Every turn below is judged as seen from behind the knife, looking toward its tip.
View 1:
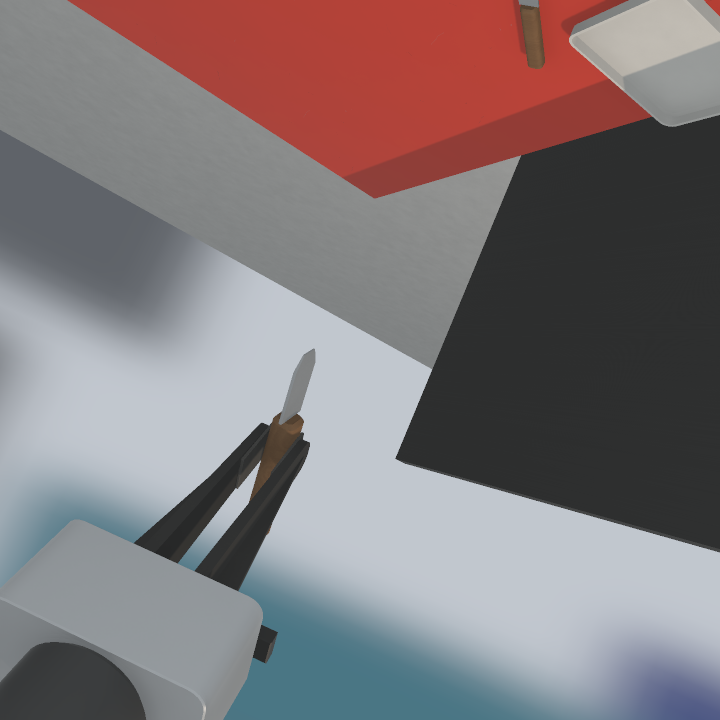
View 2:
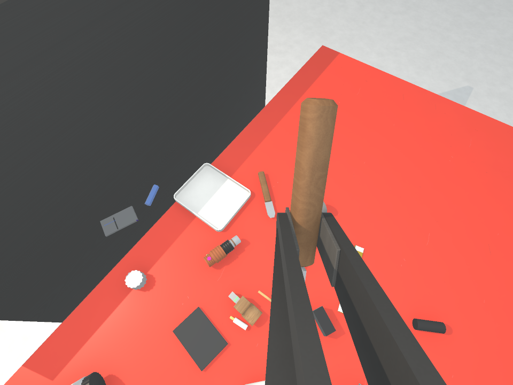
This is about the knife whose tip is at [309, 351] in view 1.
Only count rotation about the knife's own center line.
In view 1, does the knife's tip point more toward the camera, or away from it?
Toward
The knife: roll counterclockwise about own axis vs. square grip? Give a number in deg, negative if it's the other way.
10.6
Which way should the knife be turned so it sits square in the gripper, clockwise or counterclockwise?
Clockwise
